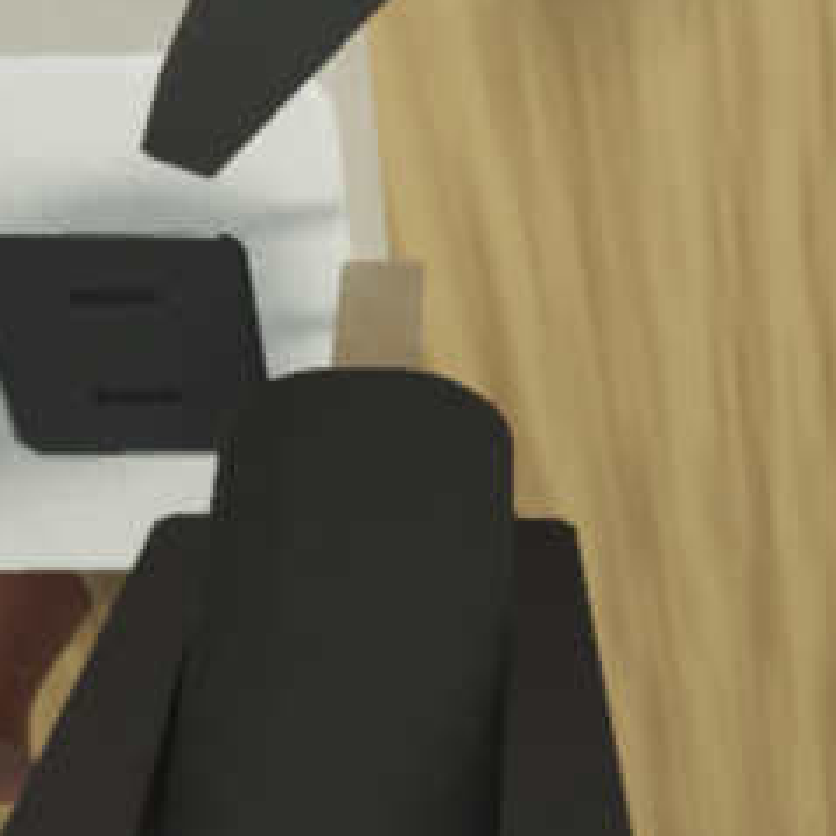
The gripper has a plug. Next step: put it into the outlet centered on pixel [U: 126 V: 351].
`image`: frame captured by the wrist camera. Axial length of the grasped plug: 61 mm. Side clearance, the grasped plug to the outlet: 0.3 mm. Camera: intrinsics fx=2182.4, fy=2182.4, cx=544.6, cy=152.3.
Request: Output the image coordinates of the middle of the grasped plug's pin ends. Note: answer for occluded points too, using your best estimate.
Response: (388, 318)

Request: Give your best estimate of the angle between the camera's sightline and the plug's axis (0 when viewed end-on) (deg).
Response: 49°

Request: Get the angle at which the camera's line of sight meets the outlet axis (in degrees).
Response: 50°

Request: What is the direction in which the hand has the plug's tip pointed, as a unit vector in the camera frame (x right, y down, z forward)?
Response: [0.01, -0.70, 0.71]

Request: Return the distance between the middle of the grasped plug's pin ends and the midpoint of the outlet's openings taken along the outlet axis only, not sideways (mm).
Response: 7.6 mm

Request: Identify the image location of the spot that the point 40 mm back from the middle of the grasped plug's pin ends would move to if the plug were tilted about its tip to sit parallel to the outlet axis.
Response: (358, 783)

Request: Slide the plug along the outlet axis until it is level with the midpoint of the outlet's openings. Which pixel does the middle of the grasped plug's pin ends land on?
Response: (392, 247)

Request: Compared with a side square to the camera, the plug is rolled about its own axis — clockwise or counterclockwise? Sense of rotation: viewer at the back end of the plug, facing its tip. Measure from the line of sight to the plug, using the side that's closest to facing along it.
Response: Counterclockwise

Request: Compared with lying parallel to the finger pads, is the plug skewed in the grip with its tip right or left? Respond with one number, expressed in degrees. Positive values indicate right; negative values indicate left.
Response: 0

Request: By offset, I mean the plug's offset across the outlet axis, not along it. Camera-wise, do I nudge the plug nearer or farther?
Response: farther

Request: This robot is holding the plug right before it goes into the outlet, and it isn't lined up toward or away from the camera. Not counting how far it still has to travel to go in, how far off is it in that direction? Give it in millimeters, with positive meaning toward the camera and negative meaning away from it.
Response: +16.3 mm
